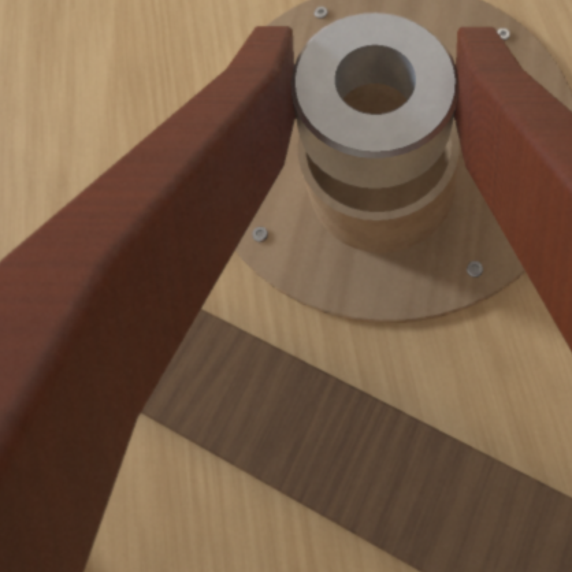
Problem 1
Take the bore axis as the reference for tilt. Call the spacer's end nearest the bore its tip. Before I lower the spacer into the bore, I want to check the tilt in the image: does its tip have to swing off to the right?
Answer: Yes
